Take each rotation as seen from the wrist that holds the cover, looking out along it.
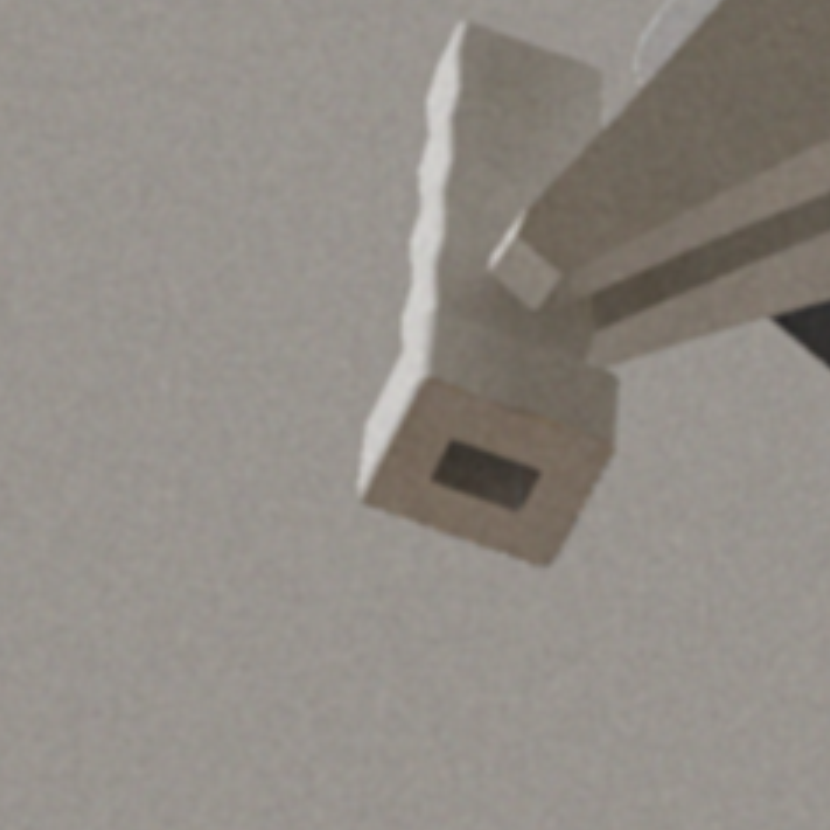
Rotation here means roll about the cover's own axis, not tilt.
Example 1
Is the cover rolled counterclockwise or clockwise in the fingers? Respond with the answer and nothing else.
Clockwise

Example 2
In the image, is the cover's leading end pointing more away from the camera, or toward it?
Toward
